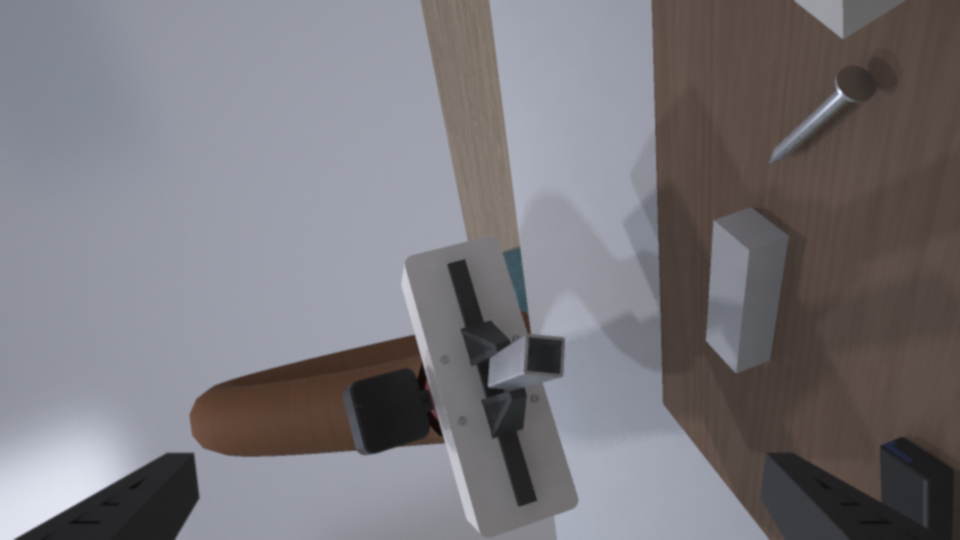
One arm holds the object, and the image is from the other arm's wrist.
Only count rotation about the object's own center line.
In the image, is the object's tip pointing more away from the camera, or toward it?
Toward
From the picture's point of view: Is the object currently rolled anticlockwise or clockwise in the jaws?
Clockwise
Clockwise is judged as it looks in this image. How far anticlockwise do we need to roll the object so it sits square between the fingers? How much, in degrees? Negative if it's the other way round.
+21
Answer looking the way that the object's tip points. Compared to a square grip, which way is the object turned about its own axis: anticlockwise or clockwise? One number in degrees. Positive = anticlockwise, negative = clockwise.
+21
